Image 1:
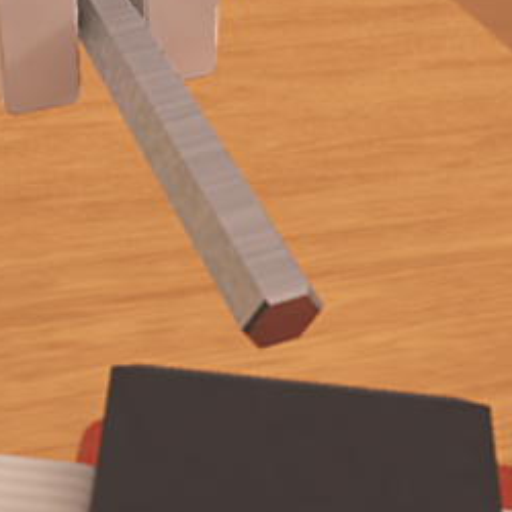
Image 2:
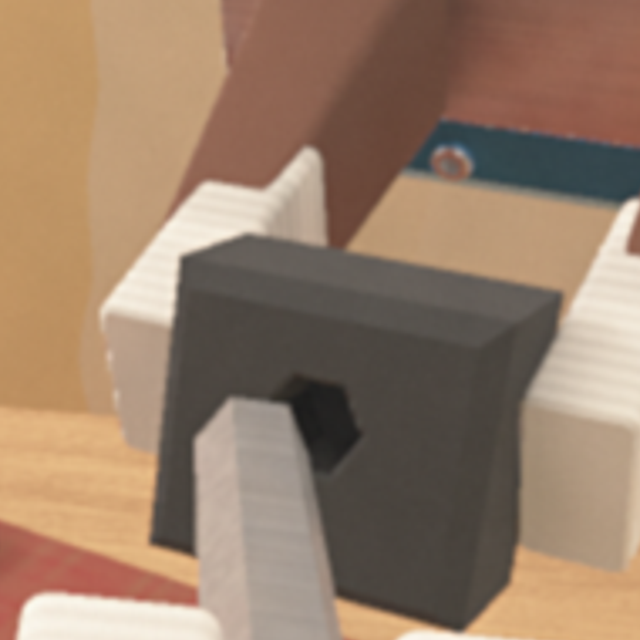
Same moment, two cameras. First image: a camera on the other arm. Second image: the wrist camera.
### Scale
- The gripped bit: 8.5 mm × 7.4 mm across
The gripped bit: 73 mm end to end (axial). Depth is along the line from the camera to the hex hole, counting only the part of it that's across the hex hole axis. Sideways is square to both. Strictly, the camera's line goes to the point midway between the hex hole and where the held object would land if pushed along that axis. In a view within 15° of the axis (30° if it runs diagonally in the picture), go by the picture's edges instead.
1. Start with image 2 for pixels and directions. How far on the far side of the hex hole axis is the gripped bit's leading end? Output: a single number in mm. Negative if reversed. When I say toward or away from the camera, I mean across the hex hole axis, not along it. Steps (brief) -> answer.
Image 2: tip at [250, 445], hex hole at [309, 426]
Image 1: tip at [285, 322], hex hole at [280, 444]
Let g be the gap along the axis, d the offset away from image 2's camera, and s the offset downward in image 2
s ≈ -1.1 mm
In image 2 it looks 4.5 mm out along the axis: 0.44 g + 0.9 d + 0.01 s = 4.5
In image 1 it looks 11.4 mm out along the axis: 0.83 g - 0.42 d - 0.36 s = 11.4
Solving: g = 12.7 mm, d = -1.2 mm
Final answer: -1.2
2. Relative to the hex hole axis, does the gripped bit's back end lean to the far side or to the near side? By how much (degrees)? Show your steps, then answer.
Tip at [250, 445]
30 mm back along its center line: [268, 610]
If it were straight, that would be at [55, 561]
The difference has a component of 129.9 px to the near side
At about 13.68 px/mm, that's 129.9 / 13.68 = 9.5 mm
Its back end leans asin(9.5 / 30) = 18° that way, so its tip points to the far side
Final answer: Near side, 18°
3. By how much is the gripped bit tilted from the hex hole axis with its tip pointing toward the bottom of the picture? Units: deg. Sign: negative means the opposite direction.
-18
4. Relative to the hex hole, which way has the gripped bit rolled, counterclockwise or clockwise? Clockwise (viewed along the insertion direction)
Clockwise
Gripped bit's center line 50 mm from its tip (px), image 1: [107, 21]
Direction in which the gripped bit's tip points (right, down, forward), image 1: [0.34, 0.75, -0.57]
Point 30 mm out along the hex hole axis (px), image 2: [143, 528]
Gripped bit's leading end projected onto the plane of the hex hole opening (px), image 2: [313, 408]
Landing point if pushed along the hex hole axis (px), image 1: [282, 434]
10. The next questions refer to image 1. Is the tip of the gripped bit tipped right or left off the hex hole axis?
Right
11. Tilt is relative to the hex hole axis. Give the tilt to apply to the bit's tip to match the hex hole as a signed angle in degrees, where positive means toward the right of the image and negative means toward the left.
-26°
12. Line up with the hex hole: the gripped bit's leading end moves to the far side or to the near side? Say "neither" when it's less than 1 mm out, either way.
Far side
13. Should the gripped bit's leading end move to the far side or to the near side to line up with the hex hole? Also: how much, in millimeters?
Far side, 1.6 mm
